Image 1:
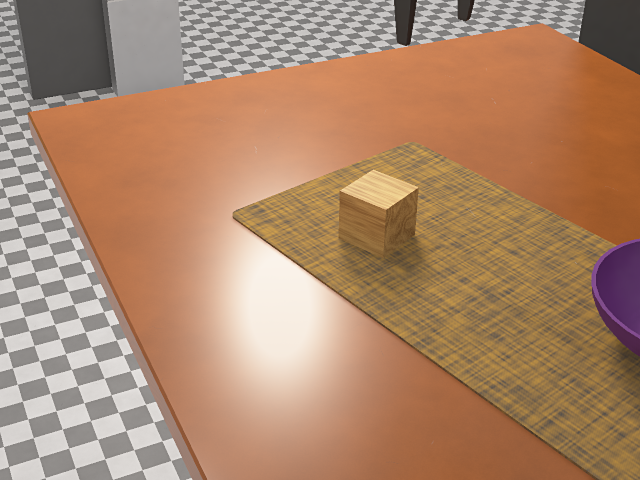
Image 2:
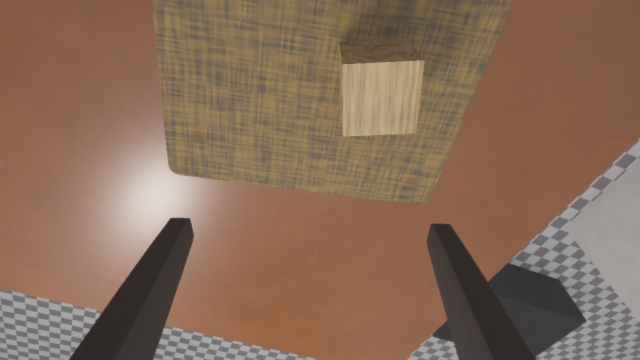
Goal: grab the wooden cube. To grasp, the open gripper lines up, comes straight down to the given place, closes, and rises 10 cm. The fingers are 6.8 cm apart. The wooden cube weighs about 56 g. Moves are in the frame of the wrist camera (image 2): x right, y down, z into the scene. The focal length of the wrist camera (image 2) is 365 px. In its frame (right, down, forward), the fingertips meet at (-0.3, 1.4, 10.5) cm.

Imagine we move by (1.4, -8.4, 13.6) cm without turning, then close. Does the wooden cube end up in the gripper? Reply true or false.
false
